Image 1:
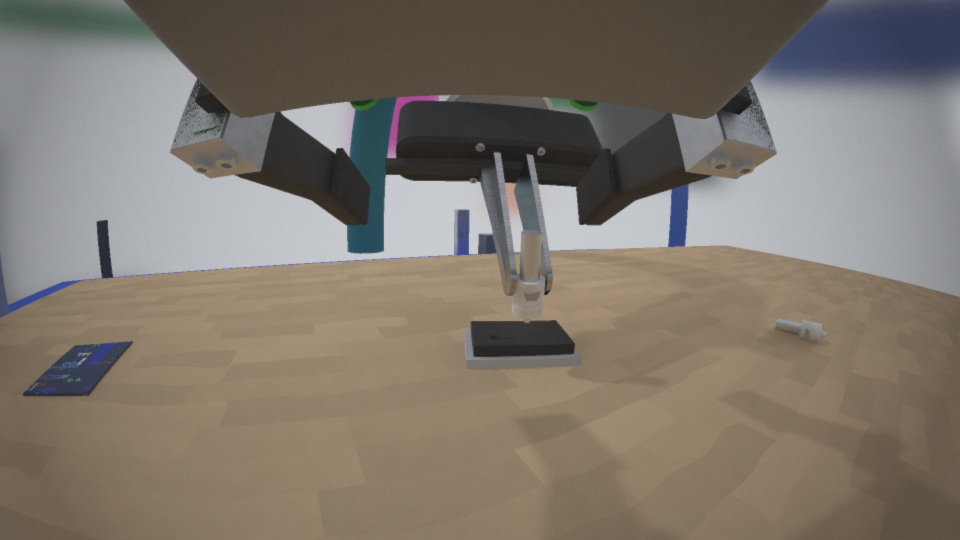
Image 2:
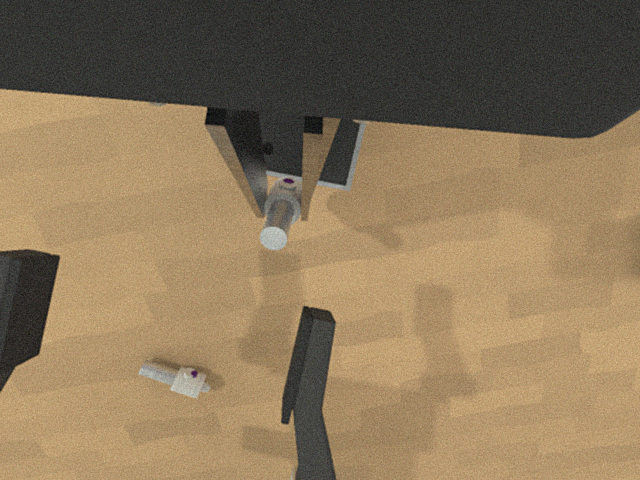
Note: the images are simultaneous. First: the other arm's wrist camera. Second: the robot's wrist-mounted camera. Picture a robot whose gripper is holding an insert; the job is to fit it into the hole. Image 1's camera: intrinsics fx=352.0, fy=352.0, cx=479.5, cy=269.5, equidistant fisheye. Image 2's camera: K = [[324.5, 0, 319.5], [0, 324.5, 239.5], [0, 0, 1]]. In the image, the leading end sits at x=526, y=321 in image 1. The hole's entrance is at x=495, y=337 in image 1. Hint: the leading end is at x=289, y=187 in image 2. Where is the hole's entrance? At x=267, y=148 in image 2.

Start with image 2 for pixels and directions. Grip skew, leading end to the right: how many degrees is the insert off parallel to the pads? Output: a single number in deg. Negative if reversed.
3
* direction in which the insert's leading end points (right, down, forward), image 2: [0.04, -0.53, 0.85]
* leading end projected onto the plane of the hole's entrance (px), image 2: x=290, y=181
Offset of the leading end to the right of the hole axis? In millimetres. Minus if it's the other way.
10.3
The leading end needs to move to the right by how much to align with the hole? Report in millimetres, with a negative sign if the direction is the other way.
-10.3
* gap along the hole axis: 13.2 mm
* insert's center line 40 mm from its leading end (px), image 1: x=531, y=240
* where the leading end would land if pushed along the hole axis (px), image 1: x=525, y=346
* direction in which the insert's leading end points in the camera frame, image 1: [0.00, 0.93, 0.37]
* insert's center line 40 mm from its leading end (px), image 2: x=275, y=233
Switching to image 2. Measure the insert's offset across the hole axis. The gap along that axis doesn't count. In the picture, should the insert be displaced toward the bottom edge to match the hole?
No
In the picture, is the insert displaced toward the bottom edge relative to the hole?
Yes
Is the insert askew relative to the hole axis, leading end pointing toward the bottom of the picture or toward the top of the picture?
up
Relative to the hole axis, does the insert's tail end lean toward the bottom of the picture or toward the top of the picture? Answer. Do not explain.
down
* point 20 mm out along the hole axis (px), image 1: x=496, y=300
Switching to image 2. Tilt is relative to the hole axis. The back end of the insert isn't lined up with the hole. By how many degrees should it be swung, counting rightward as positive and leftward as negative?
+4°
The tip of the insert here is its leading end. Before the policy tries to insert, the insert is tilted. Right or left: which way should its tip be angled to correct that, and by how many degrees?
Left, 4 degrees
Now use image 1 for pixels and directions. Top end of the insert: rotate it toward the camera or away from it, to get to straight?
Away
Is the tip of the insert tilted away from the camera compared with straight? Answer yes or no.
yes
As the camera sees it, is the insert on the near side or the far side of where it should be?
the near side
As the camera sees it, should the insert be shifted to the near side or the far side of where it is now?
the far side
